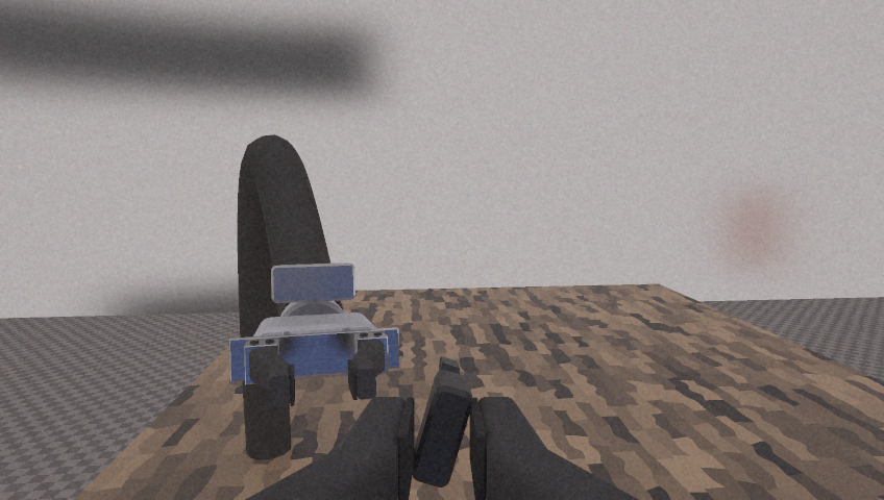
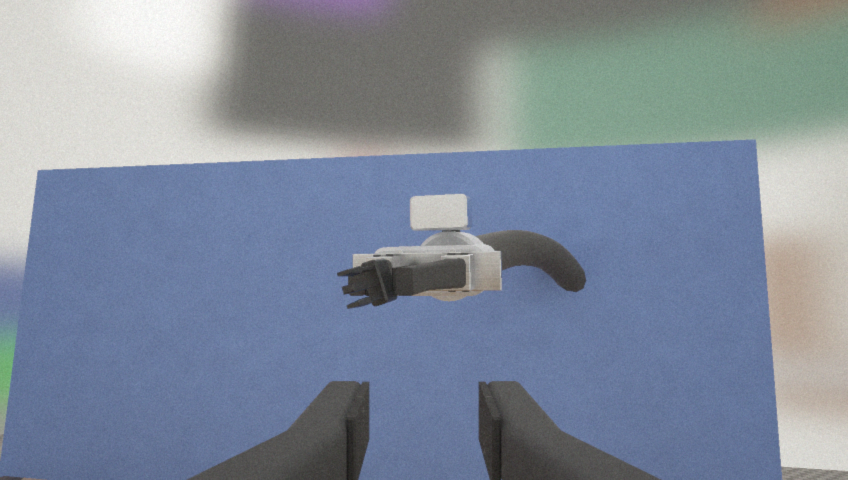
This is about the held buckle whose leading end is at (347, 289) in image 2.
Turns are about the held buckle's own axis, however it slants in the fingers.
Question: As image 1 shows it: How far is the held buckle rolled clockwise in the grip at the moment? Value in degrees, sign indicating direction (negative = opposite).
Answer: 16
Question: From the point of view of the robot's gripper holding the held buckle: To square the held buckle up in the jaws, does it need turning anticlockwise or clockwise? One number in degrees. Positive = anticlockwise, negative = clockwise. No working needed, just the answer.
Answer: 16
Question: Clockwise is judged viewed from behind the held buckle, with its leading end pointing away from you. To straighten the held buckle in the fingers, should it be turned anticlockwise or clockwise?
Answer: anticlockwise
